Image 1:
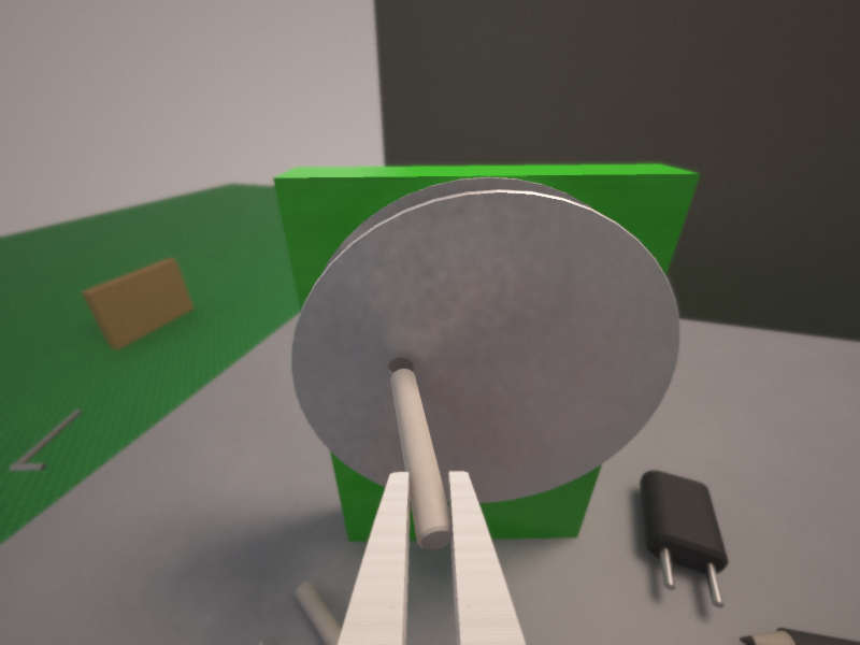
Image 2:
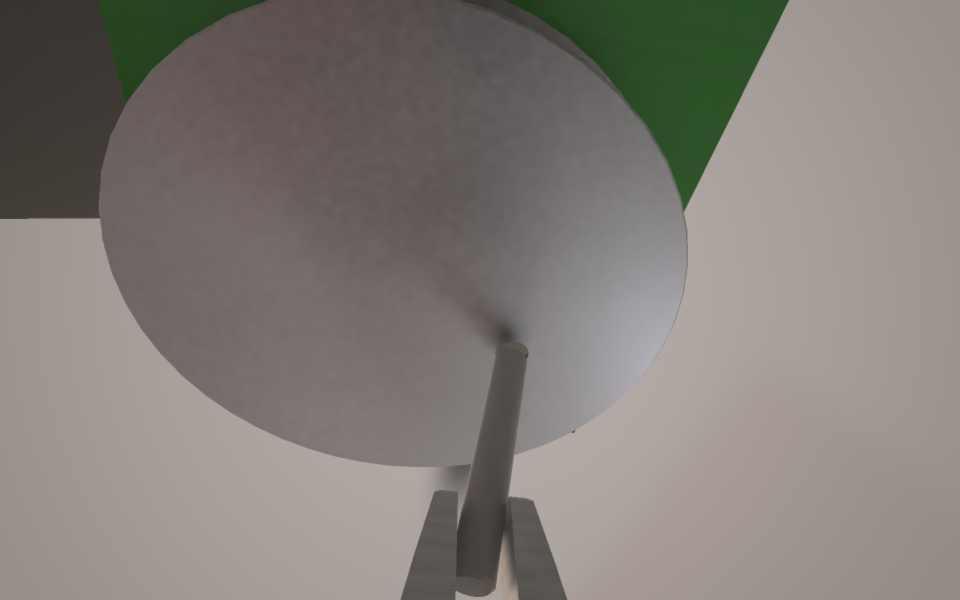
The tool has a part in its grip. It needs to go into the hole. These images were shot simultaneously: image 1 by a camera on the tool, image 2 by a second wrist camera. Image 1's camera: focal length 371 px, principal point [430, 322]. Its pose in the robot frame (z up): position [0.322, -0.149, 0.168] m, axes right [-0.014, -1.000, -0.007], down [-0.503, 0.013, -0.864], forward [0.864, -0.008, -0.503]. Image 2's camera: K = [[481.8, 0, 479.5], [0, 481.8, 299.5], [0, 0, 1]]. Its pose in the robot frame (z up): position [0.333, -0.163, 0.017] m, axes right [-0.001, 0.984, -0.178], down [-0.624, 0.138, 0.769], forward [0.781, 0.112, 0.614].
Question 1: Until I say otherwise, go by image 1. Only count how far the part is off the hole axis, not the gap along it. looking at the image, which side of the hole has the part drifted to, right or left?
right
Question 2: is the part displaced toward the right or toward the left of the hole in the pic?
toward the right
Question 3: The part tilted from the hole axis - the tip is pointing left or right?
left
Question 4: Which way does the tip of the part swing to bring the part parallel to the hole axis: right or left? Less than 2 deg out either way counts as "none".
right
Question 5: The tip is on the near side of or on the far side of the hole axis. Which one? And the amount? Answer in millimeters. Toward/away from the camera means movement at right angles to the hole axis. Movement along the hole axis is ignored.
1.3 mm to the far side
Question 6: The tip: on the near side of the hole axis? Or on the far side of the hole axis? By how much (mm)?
1.3 mm to the far side
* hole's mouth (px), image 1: [401, 368]
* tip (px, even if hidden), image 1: [402, 377]
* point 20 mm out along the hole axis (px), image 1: [397, 413]
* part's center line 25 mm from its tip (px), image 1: [415, 439]
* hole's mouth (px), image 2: [511, 353]
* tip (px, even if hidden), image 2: [511, 358]
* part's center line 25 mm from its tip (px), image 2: [495, 446]
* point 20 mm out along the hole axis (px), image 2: [516, 422]
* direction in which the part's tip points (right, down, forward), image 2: [0.17, -0.58, 0.79]
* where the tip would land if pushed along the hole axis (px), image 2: [510, 349]
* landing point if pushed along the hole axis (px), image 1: [403, 371]
